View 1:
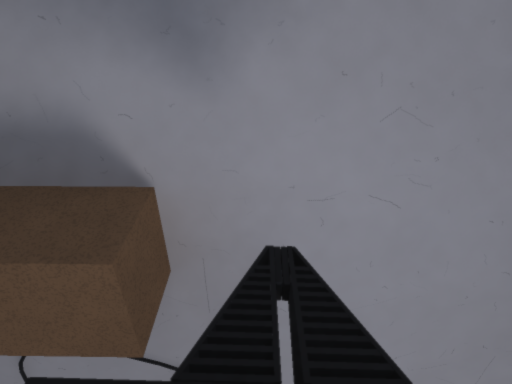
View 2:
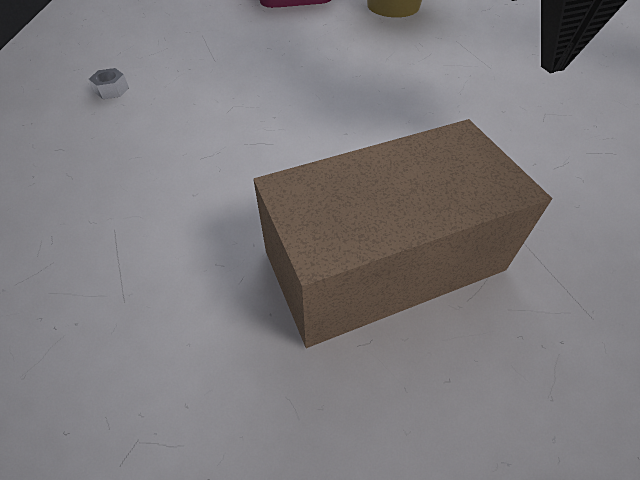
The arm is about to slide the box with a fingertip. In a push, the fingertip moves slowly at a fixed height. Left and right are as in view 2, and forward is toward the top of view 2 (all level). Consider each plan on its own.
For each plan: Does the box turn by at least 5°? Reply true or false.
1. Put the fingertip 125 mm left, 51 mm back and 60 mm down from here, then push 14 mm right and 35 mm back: false
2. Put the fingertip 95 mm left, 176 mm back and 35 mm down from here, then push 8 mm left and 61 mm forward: false
